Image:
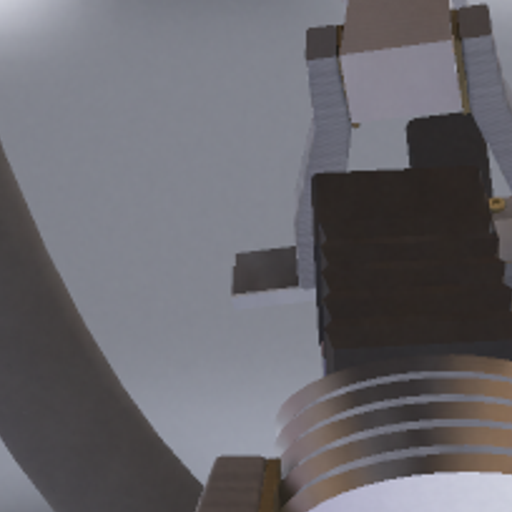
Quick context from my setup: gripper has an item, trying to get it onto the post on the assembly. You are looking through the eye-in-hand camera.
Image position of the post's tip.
[400, 82]

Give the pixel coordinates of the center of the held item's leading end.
[396, 221]

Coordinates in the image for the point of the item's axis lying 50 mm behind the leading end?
[422, 389]

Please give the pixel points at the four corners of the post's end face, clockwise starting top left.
[339, 55], [451, 40], [461, 109], [351, 123]

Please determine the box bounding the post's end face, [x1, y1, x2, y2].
[339, 40, 461, 123]

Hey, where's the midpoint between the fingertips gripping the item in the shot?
[439, 491]

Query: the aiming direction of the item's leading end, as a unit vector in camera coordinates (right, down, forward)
[-0.08, -0.53, 0.85]

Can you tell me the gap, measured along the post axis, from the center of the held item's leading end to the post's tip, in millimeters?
67.4 mm

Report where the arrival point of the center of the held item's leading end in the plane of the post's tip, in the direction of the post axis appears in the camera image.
[400, 82]

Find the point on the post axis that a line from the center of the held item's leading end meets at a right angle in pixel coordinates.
[396, 221]

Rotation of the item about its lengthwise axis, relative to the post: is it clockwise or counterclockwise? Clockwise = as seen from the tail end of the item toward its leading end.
Clockwise

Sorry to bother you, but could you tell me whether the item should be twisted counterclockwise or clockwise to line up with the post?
Counterclockwise

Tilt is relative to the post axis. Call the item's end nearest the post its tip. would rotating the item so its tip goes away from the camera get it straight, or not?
yes

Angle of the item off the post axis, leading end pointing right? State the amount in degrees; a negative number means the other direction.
-5

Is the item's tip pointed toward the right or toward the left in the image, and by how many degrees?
Toward the left, 5°

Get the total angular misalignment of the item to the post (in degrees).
5°

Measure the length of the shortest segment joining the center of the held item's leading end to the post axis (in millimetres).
0.0 mm
